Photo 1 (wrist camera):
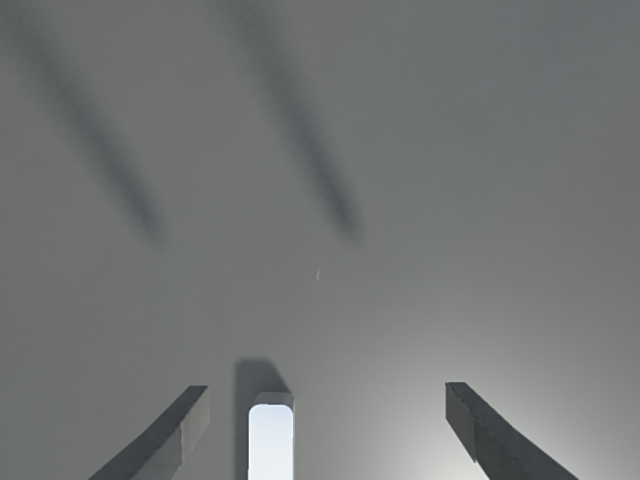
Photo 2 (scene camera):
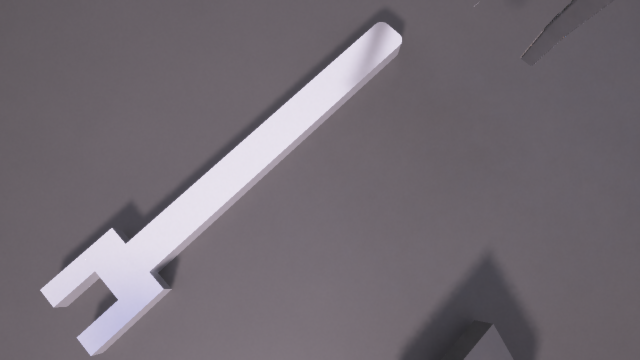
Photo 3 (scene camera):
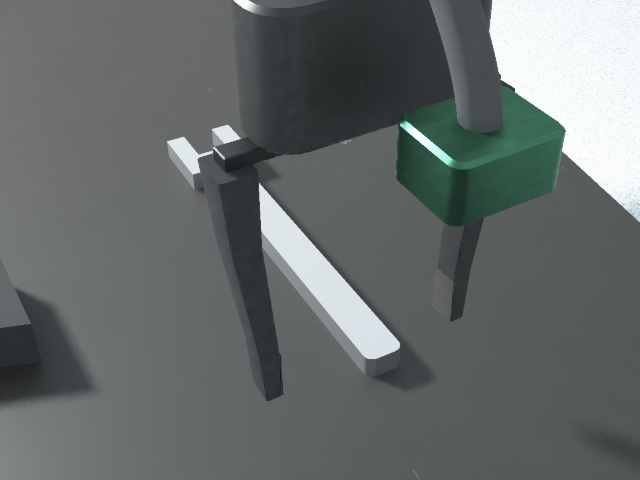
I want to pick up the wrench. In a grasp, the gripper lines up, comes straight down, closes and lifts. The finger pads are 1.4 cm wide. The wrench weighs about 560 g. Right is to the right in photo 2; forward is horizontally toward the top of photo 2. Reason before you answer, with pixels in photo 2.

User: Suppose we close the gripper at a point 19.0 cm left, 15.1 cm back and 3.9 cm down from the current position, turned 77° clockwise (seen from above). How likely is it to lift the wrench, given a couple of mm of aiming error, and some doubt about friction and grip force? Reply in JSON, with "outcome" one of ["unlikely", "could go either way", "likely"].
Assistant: Open fingertips: (62, 359) and (162, 219)
Their height above the table: 0.7 cm
Way in: a finger hits the wrench at (157, 216).
Answer: {"outcome": "unlikely"}
